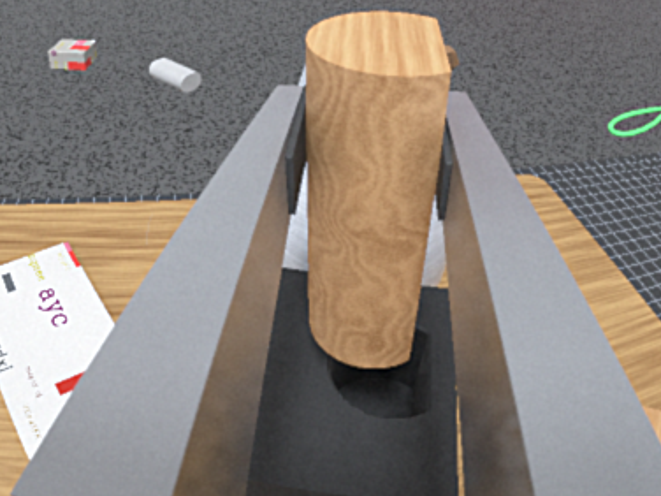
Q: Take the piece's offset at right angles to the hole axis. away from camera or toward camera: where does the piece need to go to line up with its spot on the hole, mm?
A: toward camera, 1.9 mm
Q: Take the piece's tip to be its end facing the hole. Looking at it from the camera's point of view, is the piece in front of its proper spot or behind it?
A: behind
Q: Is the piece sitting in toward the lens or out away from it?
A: out
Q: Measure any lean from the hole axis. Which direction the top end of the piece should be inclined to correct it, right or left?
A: It should be inclined to the right.
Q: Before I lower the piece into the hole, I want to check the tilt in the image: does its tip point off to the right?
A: Yes
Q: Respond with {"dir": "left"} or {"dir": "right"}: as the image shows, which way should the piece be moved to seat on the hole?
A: {"dir": "right"}
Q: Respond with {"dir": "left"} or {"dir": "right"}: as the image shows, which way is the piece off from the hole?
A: {"dir": "left"}
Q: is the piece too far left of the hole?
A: yes
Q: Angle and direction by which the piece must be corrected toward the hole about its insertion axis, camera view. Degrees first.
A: 3° clockwise
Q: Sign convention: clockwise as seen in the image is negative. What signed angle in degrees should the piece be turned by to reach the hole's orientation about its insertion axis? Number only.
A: -3
